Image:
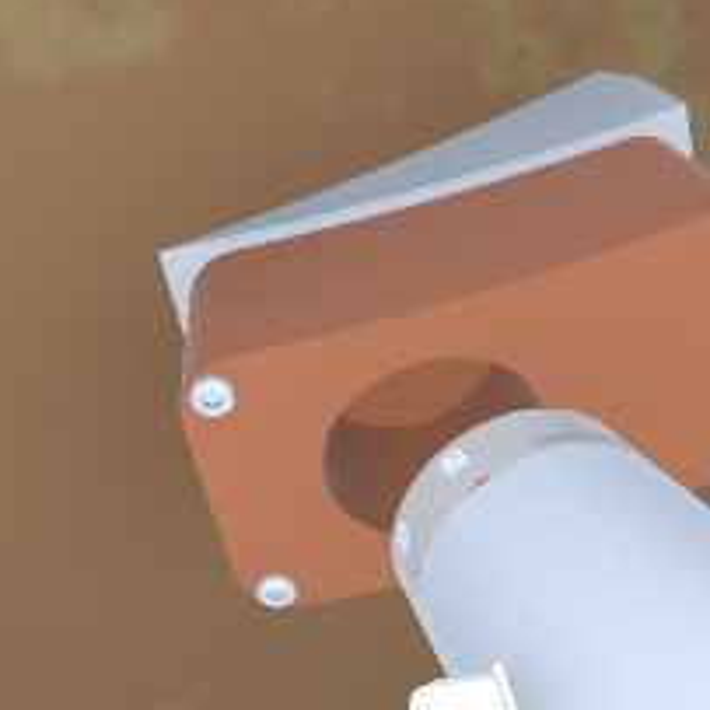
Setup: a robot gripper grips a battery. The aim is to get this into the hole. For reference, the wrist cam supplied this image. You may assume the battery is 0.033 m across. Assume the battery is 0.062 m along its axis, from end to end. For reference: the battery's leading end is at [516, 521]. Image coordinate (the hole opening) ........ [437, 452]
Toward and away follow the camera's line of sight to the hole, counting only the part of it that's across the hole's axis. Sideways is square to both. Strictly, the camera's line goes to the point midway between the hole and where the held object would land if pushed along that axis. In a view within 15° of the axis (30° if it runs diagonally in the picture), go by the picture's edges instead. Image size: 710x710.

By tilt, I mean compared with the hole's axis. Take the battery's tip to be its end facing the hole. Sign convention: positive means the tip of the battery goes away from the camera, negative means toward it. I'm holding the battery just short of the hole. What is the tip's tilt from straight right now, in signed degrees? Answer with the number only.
8.9

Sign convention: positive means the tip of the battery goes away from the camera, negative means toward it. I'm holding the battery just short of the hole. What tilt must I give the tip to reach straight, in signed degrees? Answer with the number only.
-8.9

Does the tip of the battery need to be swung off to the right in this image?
Yes.

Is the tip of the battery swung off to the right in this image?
No.
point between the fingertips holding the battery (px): [665, 661]
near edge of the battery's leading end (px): [477, 424]
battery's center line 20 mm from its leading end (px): [577, 595]
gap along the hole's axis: 21.8 mm
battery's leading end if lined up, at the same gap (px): [468, 544]
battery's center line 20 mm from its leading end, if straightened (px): [559, 623]
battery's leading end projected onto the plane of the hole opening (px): [479, 432]
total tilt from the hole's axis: 12.1°
